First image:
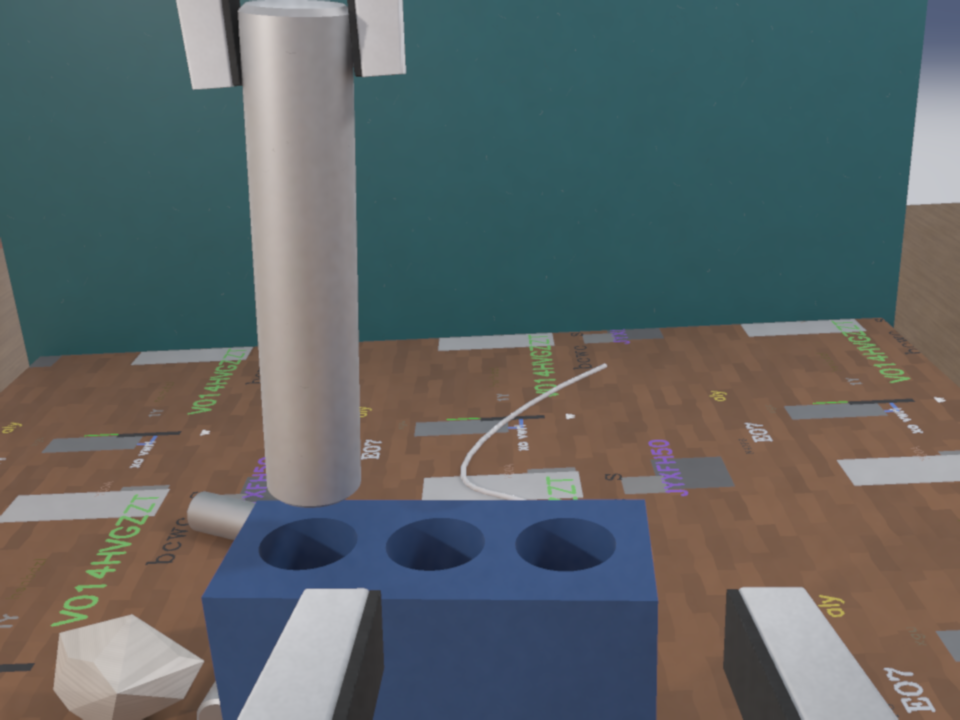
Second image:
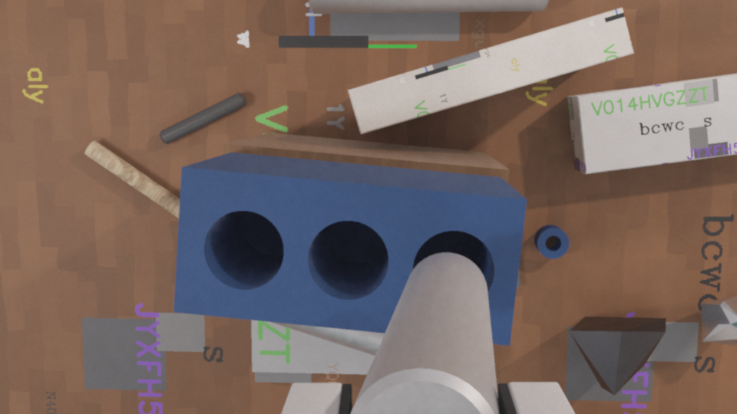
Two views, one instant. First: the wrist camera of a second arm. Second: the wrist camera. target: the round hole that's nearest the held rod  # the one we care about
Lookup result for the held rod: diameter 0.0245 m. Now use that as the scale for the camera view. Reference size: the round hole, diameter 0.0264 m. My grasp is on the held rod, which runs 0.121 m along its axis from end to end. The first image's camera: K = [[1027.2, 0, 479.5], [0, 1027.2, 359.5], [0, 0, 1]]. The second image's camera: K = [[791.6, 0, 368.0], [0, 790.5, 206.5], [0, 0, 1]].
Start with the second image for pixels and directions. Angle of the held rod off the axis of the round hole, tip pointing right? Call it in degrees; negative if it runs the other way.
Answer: 5

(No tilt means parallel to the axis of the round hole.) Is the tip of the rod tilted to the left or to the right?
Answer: The tip is tilted to the right.

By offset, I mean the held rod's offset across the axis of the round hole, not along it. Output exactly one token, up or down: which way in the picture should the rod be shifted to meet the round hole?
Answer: up

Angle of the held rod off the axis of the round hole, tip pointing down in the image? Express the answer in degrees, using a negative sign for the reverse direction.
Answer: 2
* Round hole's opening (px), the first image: (308, 542)
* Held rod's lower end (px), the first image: (314, 486)
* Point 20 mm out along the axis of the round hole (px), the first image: (299, 476)
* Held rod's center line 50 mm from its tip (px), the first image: (307, 309)
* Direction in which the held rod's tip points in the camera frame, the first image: [-0.03, 0.92, 0.40]
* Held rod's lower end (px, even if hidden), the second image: (446, 291)
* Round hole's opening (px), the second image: (453, 270)
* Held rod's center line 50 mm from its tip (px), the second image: (440, 332)
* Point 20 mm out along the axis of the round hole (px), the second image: (457, 285)
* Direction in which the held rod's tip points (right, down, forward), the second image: [0.13, -0.09, 0.99]
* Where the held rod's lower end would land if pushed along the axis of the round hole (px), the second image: (444, 280)
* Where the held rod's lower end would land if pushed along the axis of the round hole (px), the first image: (320, 536)

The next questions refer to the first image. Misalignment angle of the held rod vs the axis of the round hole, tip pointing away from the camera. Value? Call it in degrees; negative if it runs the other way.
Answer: 3

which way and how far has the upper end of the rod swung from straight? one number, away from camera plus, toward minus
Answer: -3°

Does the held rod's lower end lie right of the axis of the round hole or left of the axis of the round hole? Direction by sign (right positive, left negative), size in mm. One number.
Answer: 3.4

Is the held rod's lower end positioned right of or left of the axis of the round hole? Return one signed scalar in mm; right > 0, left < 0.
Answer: 3.4
